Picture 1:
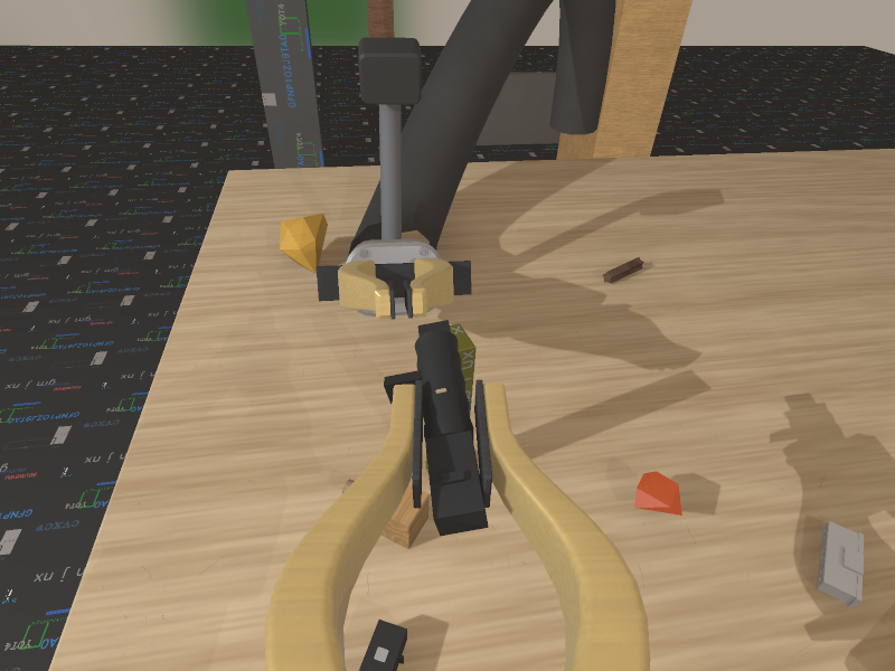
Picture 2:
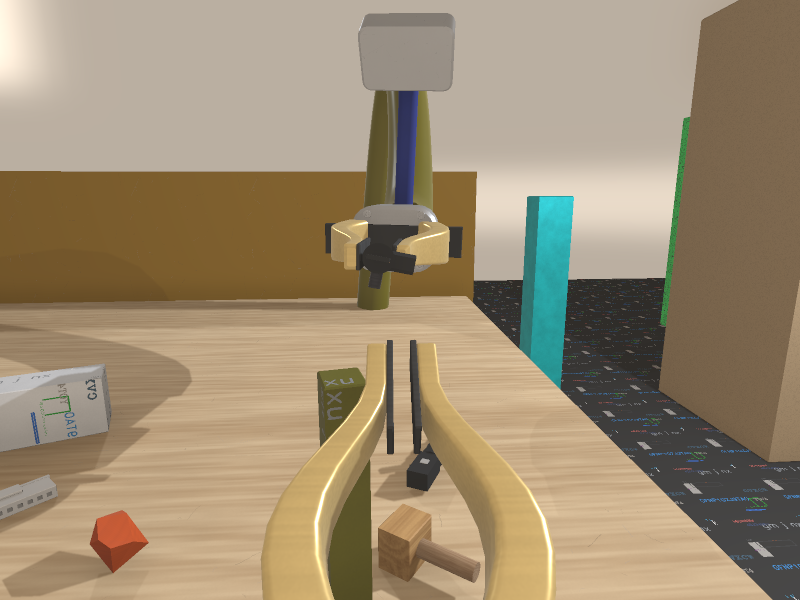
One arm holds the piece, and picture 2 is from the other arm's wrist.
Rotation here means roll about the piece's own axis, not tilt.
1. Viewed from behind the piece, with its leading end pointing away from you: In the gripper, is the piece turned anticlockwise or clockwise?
Anticlockwise

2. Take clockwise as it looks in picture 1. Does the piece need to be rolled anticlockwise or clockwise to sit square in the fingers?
Clockwise

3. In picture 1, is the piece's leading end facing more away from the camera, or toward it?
Away
